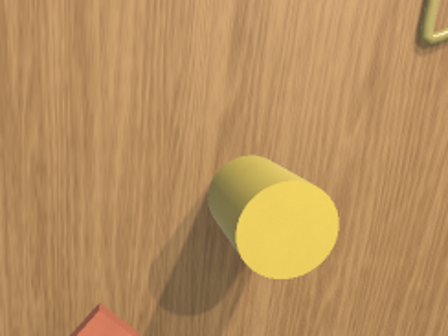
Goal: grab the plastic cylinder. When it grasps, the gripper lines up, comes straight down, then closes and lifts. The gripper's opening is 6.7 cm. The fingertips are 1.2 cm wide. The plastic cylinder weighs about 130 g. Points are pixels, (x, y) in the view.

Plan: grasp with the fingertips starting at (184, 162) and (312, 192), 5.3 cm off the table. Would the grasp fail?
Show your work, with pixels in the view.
Way in: a finger hits the plastic cylinder at (337, 211).
Answer: Yes
